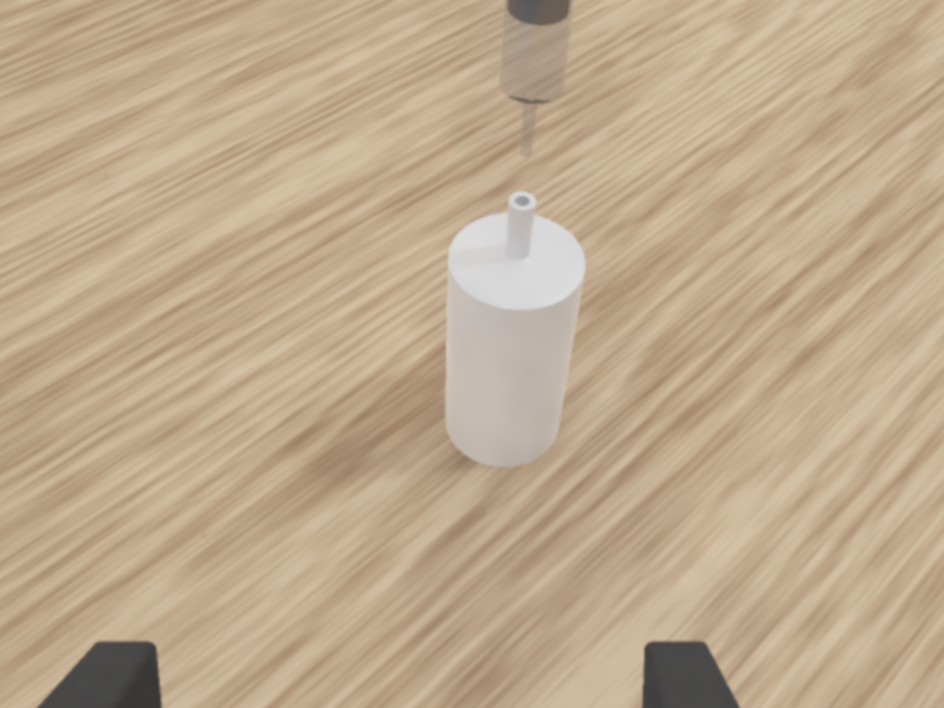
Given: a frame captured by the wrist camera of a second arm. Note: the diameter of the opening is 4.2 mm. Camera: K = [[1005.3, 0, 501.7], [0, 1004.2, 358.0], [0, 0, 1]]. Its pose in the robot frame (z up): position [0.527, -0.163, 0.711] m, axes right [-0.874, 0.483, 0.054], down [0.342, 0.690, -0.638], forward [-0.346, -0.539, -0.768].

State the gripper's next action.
It's lined up and straight, so push it straight in.
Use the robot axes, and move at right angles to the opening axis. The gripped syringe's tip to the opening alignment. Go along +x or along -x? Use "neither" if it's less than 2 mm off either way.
neither
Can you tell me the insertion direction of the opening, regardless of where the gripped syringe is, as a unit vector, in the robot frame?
[0.00, 0.00, -1.00]
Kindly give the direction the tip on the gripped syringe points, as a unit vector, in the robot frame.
[0.00, 0.01, -1.00]
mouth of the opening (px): [522, 200]
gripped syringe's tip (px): [526, 153]
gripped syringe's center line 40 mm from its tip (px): [538, 9]
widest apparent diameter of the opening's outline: 16 px
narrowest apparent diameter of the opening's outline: 10 px
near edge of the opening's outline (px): [521, 206]
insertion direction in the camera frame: [-0.05, 0.64, 0.77]
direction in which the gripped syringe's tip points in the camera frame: [-0.05, 0.65, 0.76]
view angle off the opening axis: 49°
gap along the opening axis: 15.5 mm
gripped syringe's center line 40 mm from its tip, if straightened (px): [539, 9]
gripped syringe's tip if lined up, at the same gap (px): [526, 154]
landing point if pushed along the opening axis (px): [521, 200]
